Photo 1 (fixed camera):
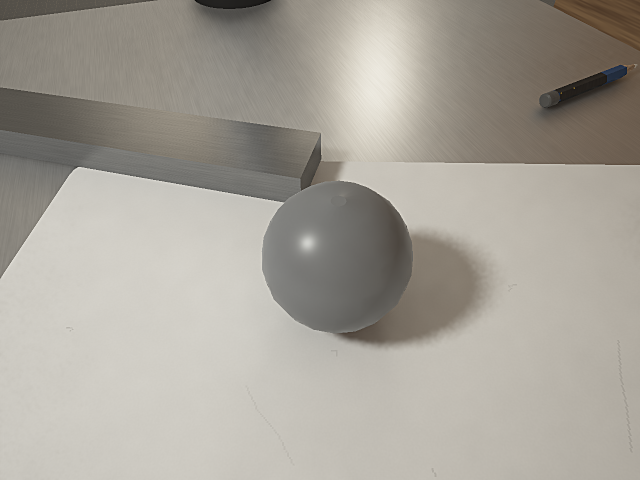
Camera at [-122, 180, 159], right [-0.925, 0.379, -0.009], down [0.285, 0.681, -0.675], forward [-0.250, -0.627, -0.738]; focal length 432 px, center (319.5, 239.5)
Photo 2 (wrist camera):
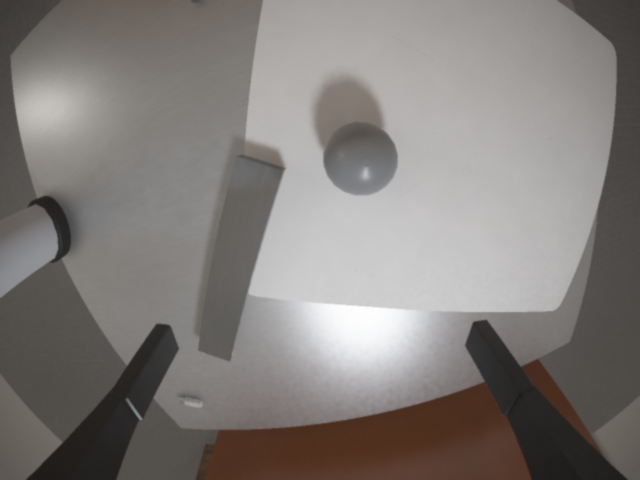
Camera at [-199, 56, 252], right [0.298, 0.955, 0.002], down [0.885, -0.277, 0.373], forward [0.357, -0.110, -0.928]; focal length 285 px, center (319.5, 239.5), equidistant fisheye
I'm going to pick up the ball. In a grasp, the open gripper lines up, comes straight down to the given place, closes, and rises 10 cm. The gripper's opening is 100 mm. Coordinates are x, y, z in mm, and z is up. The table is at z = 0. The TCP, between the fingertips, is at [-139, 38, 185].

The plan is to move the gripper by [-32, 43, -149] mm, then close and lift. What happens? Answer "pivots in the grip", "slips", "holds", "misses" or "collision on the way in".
holds

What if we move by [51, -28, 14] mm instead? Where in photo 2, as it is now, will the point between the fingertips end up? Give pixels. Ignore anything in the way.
[292, 459]

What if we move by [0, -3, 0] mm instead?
[313, 346]

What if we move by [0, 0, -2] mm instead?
[321, 340]

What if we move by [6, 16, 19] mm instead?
[386, 390]

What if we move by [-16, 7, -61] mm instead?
[324, 226]

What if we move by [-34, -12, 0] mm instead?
[240, 261]

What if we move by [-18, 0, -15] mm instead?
[305, 275]

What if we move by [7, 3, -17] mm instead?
[333, 324]
